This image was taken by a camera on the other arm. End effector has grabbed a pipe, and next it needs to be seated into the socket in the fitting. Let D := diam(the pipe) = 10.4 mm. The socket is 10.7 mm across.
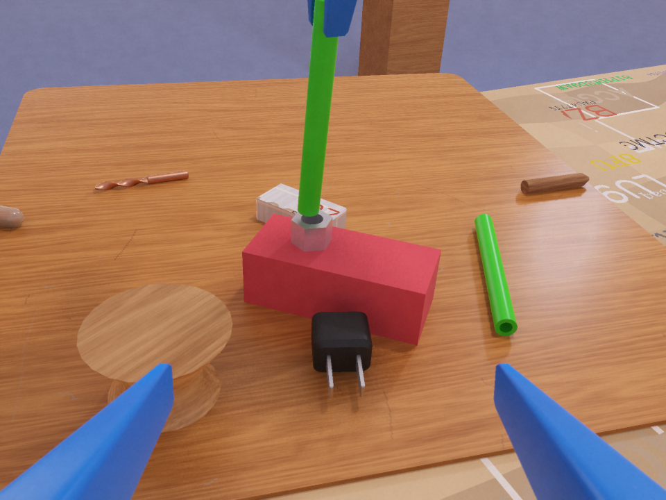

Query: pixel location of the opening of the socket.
x=312, y=218
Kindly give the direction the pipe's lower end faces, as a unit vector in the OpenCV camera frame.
[-0.10, 0.77, 0.63]
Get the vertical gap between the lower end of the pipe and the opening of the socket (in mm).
3.5
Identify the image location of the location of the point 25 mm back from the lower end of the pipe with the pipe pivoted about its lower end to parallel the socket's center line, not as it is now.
x=309, y=162
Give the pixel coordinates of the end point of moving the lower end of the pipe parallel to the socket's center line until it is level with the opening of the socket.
x=308, y=216
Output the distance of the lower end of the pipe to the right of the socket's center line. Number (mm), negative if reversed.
-1.9
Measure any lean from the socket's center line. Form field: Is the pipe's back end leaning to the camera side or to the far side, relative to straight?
The back end leans 5.0° to the camera side.
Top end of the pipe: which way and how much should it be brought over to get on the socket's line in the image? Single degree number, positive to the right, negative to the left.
-3.2°
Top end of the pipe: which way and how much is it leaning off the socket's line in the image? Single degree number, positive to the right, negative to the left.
3.2°
